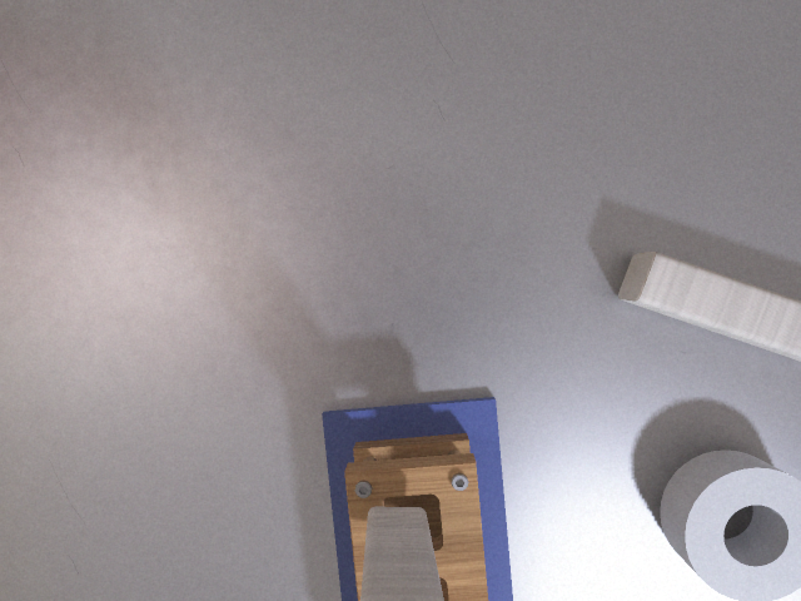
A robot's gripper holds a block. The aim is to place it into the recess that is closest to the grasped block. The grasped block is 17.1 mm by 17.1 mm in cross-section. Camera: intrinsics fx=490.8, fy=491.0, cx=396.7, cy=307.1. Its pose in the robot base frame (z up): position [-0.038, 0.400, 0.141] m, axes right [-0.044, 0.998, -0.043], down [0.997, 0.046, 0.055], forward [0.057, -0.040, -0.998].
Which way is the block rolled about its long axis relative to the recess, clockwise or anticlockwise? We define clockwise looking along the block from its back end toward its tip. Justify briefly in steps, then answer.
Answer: Across its tip, its midline runs from (369, 535) to (424, 535)
Matched to the recess, that would run from (369, 538) to (423, 532)
So it's rolled about 7° clockwise
=> clockwise

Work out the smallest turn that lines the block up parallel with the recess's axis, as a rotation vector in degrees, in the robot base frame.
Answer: [4, 4, 0]

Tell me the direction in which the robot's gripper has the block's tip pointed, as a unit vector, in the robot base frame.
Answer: [0.07, -0.06, -1.00]

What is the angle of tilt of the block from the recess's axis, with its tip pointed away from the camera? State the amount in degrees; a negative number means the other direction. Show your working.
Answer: If it were straight, the block would be seen about 28° from end-on
It's seen about 24° from end-on
Its back end leans 28 - 24 = 4° nearer to the camera, so its tip points further from the camera
=> 4

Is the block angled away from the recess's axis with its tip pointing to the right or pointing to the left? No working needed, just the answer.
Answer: left

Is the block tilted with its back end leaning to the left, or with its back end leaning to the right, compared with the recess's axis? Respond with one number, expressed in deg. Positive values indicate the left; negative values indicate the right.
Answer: -4

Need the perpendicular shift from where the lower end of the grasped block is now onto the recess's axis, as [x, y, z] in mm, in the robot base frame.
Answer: [-0.1, 4.5, 0.0]

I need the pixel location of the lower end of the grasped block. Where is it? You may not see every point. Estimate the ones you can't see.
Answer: (396, 535)

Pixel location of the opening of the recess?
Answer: (412, 524)

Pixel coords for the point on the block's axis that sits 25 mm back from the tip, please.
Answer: (399, 582)

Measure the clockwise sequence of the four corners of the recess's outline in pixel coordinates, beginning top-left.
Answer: (380, 497), (438, 493), (444, 550), (386, 554)

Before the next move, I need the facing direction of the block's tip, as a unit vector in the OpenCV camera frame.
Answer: [-0.02, 0.01, 1.00]

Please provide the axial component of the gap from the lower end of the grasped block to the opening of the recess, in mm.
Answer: 7.2 mm

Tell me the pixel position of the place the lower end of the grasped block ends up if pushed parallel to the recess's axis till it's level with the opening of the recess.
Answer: (397, 523)

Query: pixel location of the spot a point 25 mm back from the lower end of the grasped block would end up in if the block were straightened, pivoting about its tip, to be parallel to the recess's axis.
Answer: (392, 589)
